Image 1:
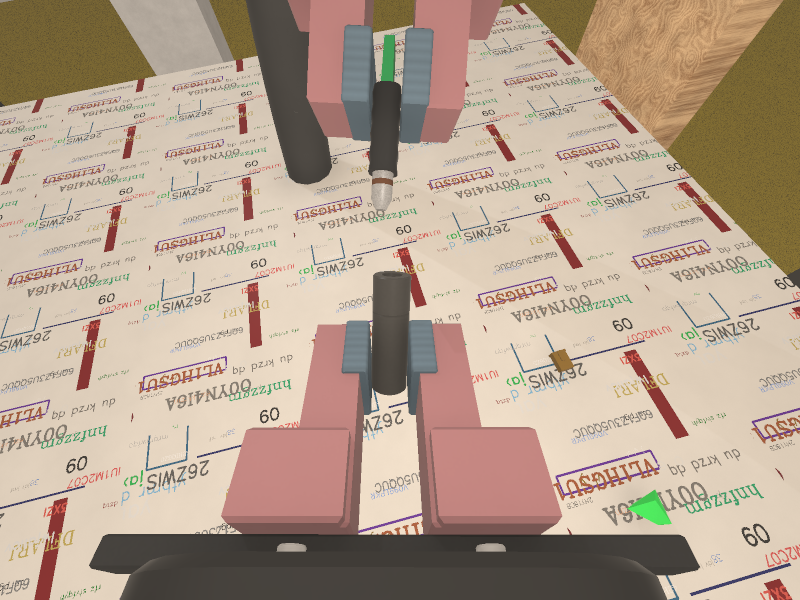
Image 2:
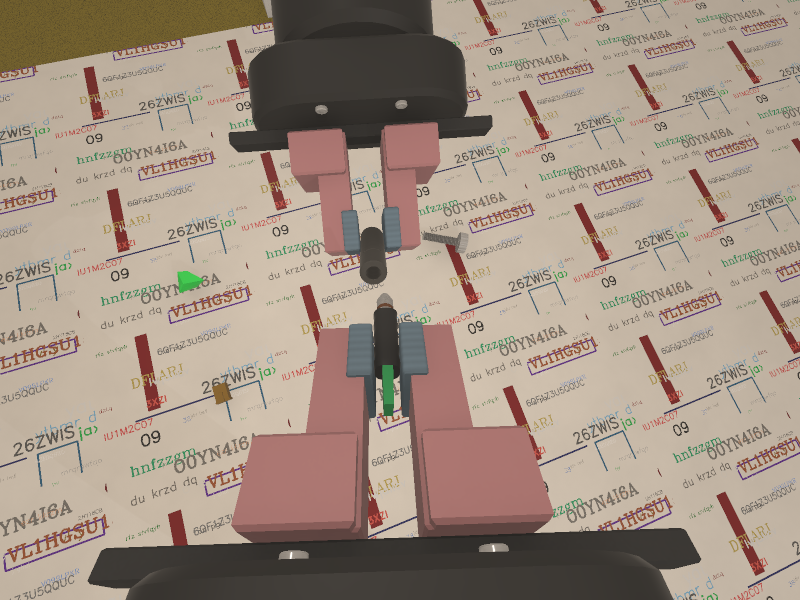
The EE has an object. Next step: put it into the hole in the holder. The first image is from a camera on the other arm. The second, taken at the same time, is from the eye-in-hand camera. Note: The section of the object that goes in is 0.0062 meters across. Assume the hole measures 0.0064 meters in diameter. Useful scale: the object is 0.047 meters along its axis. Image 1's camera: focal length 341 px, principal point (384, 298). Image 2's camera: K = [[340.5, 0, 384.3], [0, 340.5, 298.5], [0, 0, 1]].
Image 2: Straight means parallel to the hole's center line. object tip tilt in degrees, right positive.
2

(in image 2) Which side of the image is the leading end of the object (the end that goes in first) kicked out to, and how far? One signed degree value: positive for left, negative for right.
-2°

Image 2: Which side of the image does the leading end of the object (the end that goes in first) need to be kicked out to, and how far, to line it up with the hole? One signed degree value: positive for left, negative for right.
2°

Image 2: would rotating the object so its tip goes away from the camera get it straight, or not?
yes

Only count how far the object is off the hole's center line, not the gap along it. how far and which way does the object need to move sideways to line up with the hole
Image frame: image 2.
4 mm left
